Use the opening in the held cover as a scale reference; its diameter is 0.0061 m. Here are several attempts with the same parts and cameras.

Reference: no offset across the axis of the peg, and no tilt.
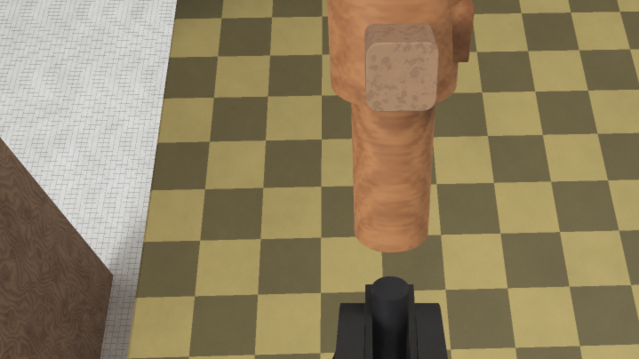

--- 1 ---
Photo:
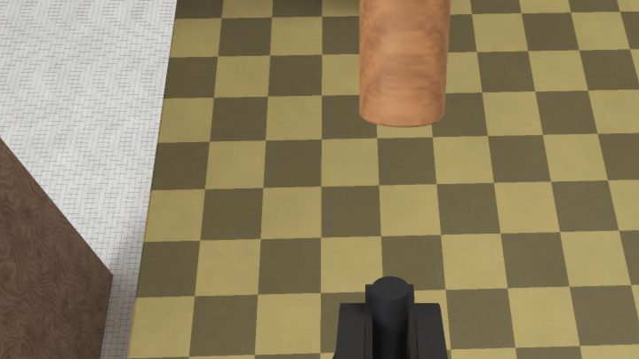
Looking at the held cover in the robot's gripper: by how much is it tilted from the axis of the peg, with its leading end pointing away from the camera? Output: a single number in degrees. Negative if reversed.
-9
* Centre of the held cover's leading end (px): (401, 115)
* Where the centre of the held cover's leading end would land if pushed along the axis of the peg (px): (397, 293)

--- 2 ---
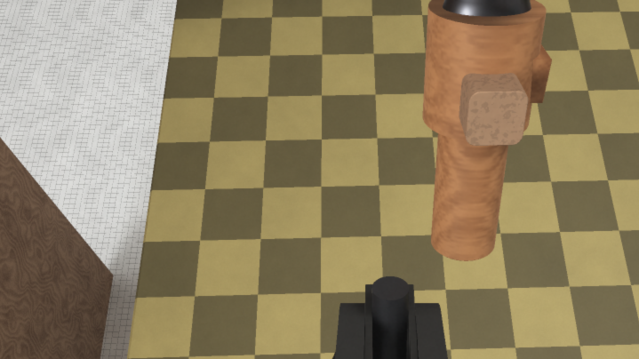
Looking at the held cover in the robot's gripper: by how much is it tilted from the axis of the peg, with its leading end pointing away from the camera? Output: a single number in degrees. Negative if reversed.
-1
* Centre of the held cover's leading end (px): (462, 243)
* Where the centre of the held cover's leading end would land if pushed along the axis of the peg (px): (462, 244)

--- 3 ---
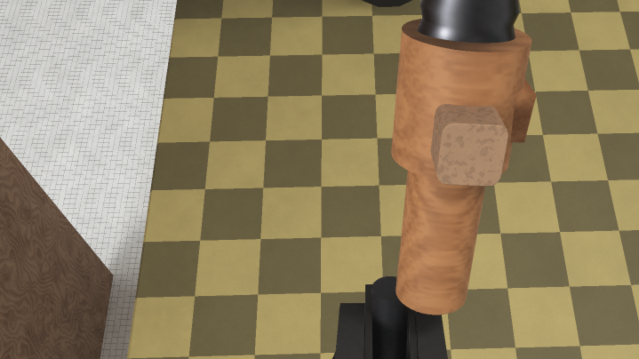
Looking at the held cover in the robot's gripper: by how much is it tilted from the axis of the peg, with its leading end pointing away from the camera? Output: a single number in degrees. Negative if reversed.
-5
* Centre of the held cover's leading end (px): (430, 294)
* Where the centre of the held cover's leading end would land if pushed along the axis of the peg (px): (430, 297)

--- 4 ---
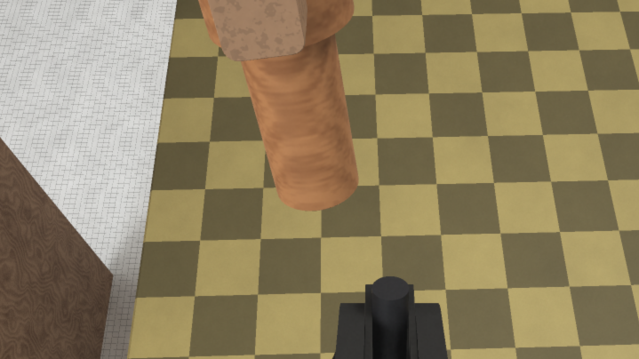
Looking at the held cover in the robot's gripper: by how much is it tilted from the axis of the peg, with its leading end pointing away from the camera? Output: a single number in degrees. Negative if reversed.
7
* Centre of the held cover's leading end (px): (318, 185)
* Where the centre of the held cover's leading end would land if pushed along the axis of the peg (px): (325, 308)

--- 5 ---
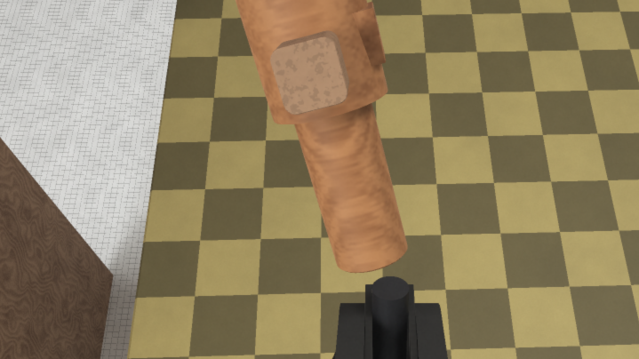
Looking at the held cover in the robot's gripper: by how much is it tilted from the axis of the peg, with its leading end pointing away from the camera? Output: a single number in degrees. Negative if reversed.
-12
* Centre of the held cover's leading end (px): (372, 255)
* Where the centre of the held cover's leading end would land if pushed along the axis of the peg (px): (372, 294)

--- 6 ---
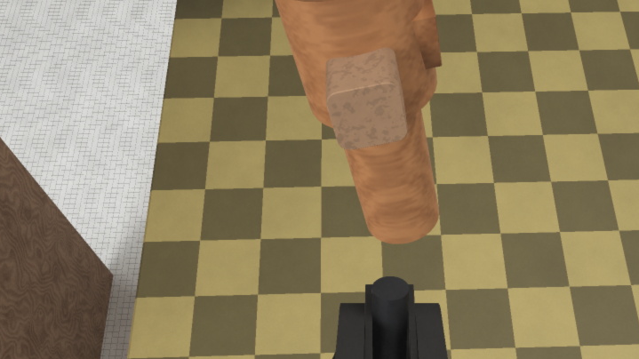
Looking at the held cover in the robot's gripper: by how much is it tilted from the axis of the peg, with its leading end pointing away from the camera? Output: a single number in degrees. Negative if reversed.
13
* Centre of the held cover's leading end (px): (402, 217)
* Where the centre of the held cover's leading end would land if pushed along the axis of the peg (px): (401, 281)

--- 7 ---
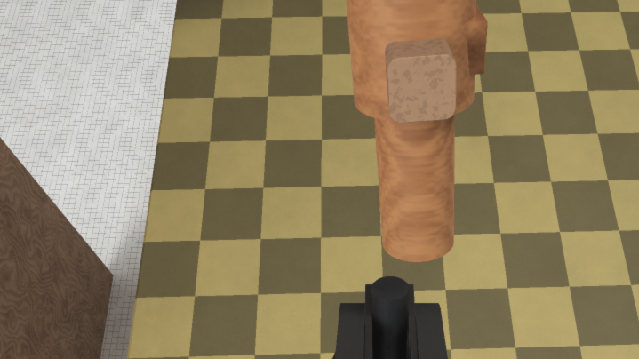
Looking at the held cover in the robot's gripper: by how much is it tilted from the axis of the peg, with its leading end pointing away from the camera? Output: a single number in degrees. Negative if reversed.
-3
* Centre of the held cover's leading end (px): (418, 243)
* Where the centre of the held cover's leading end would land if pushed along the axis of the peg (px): (416, 280)
